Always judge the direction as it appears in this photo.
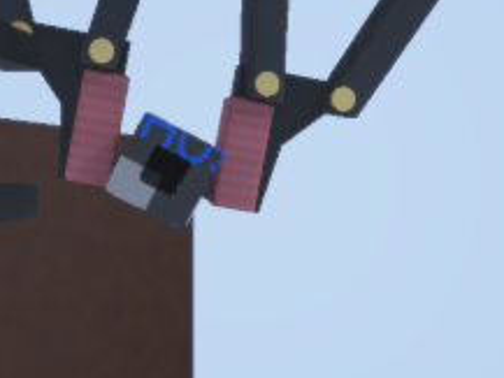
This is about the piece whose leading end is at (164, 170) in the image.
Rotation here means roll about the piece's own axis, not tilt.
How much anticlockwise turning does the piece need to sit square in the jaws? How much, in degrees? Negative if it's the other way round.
18
